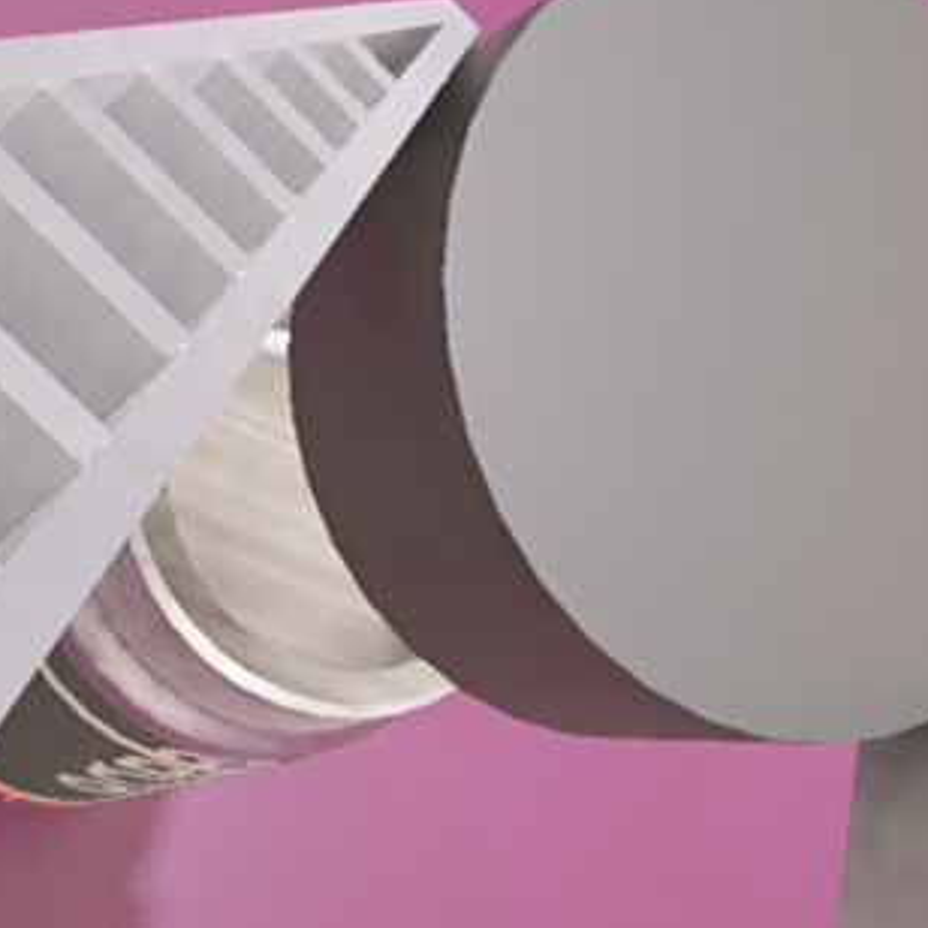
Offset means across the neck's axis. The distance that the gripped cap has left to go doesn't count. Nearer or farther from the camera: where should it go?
farther
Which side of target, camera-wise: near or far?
Near.
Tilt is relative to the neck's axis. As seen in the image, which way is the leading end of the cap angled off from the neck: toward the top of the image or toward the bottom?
top
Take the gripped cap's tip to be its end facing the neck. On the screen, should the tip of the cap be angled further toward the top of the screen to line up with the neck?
No
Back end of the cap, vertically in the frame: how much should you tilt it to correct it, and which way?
4°, up
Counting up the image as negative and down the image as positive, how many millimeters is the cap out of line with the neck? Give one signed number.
+1.9 mm
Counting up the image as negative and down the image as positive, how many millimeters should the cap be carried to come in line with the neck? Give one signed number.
-1.9 mm
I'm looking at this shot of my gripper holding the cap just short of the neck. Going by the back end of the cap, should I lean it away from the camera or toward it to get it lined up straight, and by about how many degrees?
Away from the camera, 5°
